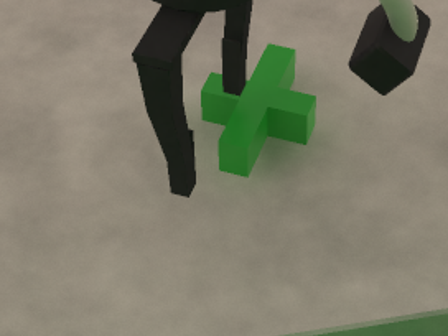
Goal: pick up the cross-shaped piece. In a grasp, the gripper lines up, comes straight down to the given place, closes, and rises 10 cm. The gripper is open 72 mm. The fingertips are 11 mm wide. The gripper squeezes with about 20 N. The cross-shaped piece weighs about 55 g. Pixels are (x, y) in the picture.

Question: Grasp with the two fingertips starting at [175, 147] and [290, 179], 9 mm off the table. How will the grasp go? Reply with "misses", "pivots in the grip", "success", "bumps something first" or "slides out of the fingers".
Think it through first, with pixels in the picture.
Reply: Way in: clear.
The fingers overlap it by 16 mm from their tips.
Width at the pads: 17 mm
Once gripped, the pads press on it head-on.
Weight: about 55 g
Center of mass: [258, 108], 44 mm horizontally from the middle of where it's gripped
The pads can hold that.
Answer: success
